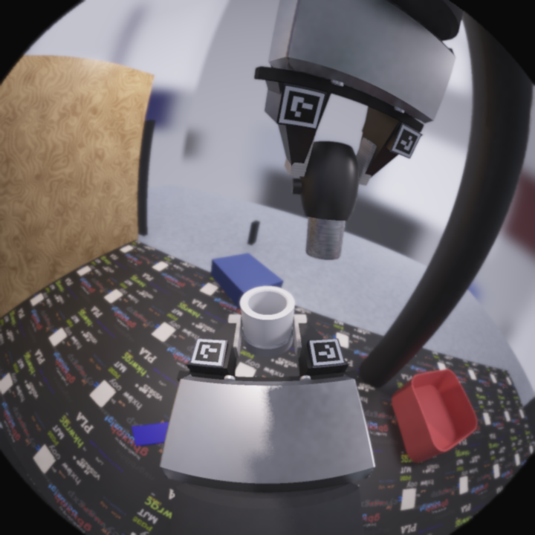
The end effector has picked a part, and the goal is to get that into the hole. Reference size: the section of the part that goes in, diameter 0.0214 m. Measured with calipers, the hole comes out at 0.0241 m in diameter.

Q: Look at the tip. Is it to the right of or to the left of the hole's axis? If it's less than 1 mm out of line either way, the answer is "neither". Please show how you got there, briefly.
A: Tip at (323, 254), hole at (267, 301)
Gap along the axis ≈ 28.1 mm
Pushed straight in, it lands at (317, 293)
Its miss has a component of 49.2 px to the right
Scale that way ≈ 1.58 px/mm
Offset = 49.2 / 1.58 = 31.1 mm
Answer: right
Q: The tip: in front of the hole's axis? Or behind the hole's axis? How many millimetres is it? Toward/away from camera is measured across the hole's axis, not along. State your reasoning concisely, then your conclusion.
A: Tip at (323, 254), hole at (267, 301)
Gap along the axis ≈ 28.1 mm
Pushed straight in, it lands at (317, 293)
Its miss has a component of 11.9 px away from the viewer
Scale that way ≈ 0.93 px/mm
Offset = 11.9 / 0.93 = 12.8 mm
Answer: behind, 12.8 mm
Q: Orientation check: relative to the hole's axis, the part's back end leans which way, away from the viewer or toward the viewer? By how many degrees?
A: away, 7 degrees
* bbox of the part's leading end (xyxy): [306, 249, 339, 260]
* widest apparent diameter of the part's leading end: 34 px
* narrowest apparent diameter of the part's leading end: 10 px
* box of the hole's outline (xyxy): [247, 290, 287, 314]
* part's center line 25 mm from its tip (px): (327, 212)
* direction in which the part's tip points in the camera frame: [-0.02, 0.93, 0.37]
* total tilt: 7 degrees
